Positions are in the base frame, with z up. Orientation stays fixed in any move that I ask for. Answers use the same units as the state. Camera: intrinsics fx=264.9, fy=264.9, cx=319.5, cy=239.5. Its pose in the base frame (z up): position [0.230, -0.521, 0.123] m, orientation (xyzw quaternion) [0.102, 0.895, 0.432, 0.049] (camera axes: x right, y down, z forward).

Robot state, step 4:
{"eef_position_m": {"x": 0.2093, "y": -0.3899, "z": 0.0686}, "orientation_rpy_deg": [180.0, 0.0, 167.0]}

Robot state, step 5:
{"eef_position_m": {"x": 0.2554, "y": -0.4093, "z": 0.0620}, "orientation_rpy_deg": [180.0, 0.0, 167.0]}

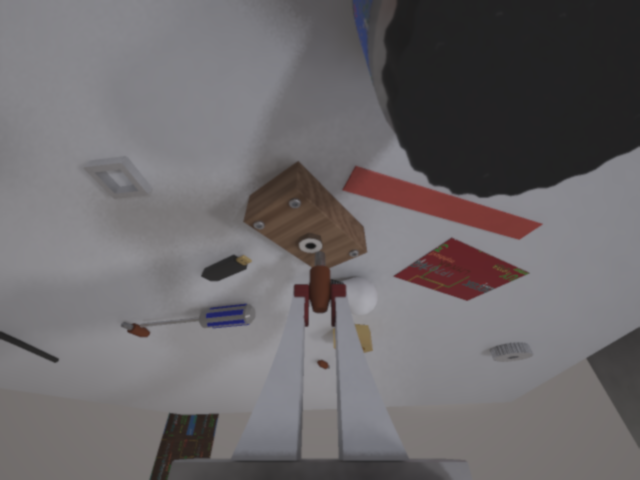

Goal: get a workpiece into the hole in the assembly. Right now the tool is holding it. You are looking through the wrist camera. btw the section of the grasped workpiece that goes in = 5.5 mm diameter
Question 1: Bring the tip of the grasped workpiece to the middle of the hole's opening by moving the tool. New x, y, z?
{"x": 0.2586, "y": -0.4162, "z": 0.0618}
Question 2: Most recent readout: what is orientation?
[180.0, 0.0, 167.0]
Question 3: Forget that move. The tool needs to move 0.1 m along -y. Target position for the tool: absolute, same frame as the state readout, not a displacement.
{"x": 0.2554, "y": -0.5093, "z": 0.0620}
